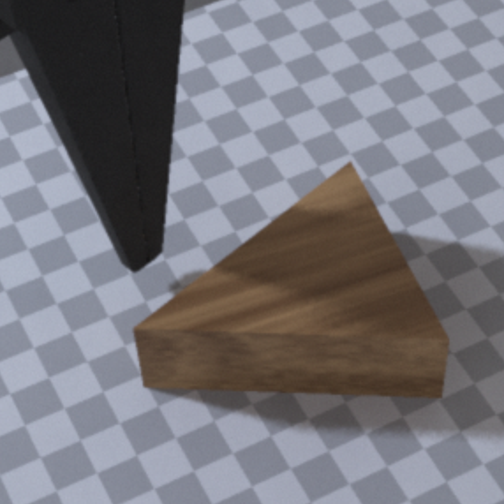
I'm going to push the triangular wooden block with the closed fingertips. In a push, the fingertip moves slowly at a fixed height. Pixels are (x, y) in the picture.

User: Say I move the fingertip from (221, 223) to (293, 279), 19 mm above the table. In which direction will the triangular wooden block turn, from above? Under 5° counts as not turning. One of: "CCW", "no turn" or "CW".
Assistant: no turn

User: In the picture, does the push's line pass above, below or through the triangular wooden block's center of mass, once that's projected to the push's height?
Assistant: Through it

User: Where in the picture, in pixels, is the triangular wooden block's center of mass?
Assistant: (312, 303)

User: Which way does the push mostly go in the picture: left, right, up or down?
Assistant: right
